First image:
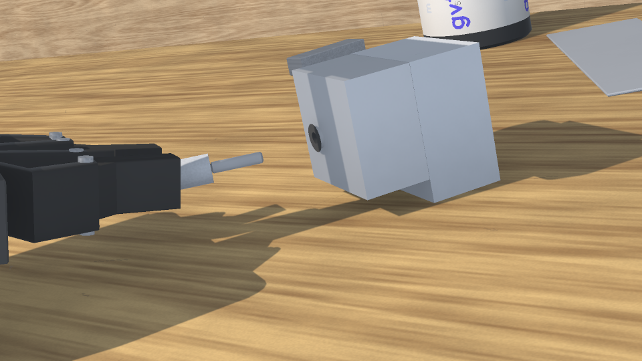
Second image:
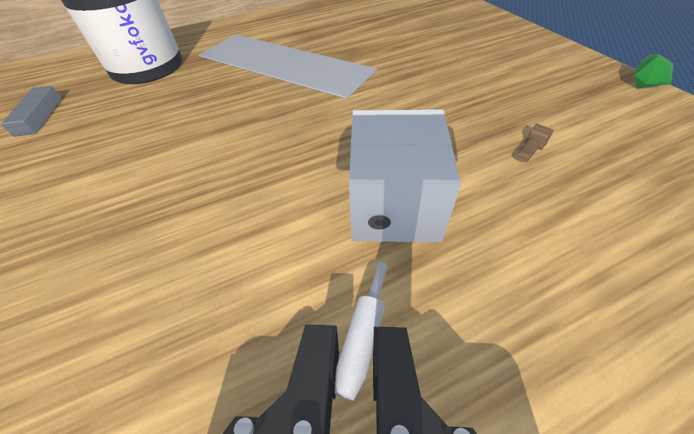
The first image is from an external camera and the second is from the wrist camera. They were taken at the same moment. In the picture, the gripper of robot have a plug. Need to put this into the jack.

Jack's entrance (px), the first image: [314, 137]
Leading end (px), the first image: [262, 157]
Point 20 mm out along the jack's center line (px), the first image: [262, 153]
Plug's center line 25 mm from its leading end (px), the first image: [190, 172]
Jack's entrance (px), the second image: [379, 222]
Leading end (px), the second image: [383, 263]
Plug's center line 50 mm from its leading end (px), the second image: [344, 394]
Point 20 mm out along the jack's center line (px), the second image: [380, 261]
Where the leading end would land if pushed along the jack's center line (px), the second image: [382, 223]
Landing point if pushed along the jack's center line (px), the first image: [316, 140]

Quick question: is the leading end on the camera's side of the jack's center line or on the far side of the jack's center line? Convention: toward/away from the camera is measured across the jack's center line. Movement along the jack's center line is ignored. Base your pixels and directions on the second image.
Far side

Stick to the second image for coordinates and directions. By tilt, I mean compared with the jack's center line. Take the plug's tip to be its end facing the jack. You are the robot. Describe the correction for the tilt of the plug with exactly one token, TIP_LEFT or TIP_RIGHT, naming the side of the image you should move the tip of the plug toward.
TIP_LEFT

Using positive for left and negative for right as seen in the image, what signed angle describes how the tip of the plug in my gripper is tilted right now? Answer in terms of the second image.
-15°

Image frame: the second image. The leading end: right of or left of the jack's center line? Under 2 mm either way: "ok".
ok

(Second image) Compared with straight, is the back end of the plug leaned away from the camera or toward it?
Toward the camera

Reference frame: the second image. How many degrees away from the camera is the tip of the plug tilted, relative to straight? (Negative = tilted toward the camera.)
2°

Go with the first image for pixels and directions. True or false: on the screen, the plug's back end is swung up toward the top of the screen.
True

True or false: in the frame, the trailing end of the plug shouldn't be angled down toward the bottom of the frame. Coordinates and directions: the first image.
False
